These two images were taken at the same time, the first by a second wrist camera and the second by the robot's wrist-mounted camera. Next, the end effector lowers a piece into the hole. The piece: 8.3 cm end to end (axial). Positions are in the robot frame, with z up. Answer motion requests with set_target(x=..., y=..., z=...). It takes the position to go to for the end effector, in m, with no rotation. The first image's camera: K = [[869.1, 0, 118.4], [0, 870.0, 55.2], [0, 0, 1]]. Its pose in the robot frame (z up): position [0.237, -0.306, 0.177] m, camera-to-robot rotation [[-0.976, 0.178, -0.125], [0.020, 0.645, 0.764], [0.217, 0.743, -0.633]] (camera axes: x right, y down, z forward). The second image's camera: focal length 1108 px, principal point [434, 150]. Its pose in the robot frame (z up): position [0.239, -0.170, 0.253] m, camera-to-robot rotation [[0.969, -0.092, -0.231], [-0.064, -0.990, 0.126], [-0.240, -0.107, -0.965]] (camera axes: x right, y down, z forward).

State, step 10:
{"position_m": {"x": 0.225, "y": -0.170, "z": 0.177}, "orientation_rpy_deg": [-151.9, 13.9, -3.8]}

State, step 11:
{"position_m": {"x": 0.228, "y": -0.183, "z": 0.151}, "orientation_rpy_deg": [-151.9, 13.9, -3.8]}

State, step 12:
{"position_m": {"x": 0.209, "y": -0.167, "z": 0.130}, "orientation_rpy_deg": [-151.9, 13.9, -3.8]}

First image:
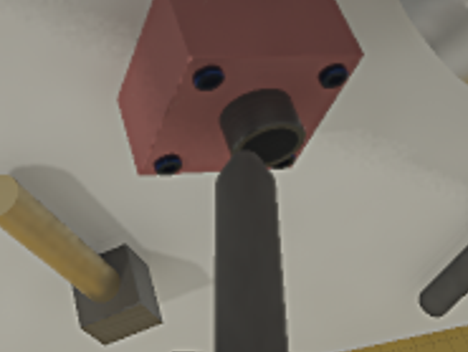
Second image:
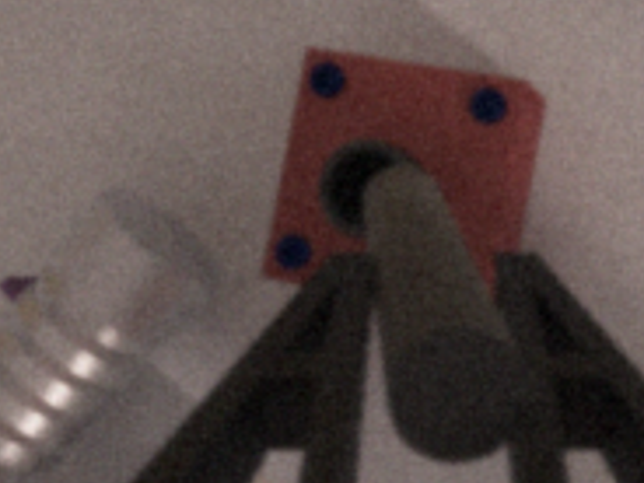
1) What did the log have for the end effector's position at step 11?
{"x": 0.228, "y": -0.183, "z": 0.151}

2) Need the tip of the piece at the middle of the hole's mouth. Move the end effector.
set_target(x=0.202, y=-0.165, z=0.126)
